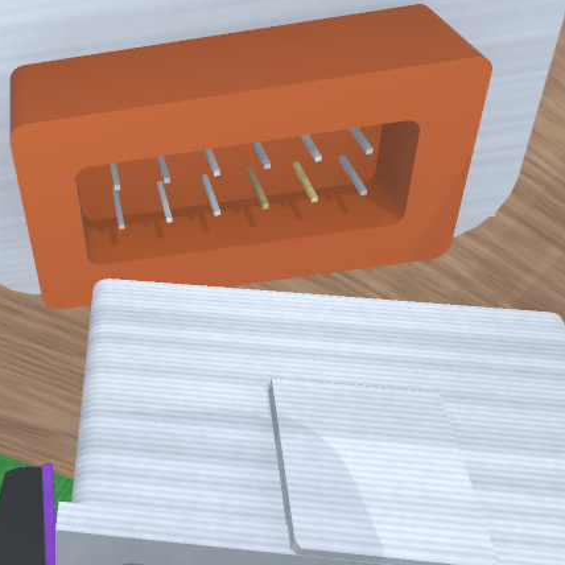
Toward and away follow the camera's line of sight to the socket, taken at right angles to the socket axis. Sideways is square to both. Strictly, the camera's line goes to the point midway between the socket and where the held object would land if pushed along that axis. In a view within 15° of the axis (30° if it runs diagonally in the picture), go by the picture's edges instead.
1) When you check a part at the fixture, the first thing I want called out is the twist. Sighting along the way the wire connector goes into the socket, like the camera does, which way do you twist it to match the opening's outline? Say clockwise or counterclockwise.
counterclockwise
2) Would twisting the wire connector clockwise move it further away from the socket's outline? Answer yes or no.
Yes
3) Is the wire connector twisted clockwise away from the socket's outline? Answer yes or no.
Yes
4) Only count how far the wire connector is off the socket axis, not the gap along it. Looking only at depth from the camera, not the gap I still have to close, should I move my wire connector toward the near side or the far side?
Toward the far side.
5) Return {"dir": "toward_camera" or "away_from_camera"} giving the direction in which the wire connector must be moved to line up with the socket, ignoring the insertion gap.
{"dir": "away_from_camera"}
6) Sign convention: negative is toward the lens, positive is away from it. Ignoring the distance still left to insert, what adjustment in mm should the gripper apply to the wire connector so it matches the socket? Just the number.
2.5
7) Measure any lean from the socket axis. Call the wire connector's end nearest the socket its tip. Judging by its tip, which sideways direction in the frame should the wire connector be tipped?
Left
